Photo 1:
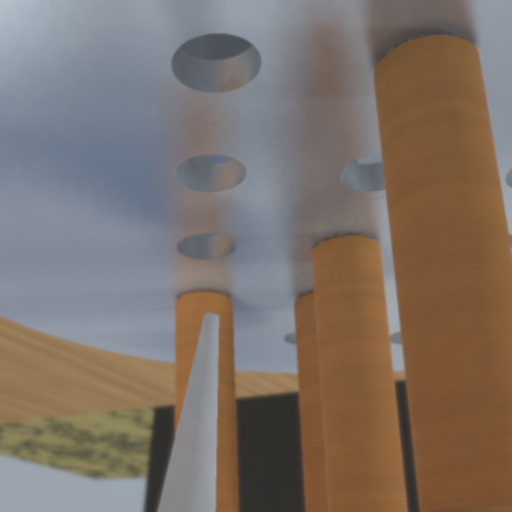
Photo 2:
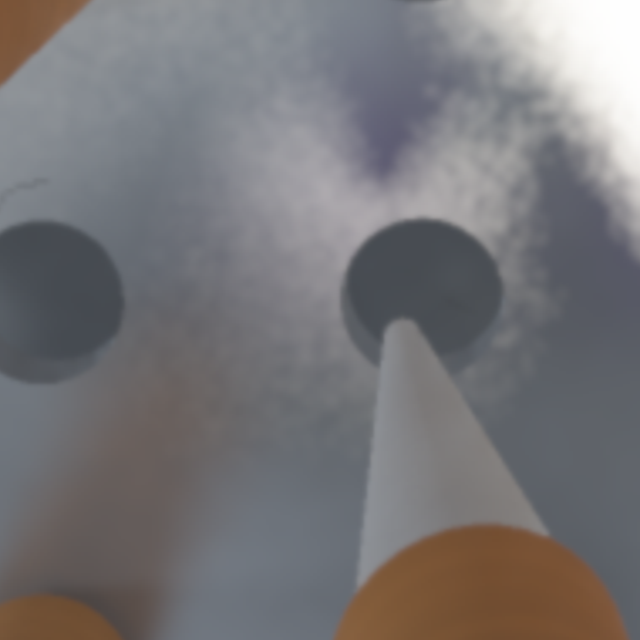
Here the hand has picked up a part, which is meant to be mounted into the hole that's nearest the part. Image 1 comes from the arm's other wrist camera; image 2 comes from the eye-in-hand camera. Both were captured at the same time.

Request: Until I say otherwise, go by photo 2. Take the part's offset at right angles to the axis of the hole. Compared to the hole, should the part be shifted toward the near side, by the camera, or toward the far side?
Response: Toward the far side, 4.3 mm.
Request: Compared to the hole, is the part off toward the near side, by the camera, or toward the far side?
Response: Toward the near side, 4.3 mm.
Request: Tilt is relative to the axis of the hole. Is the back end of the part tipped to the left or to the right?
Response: right
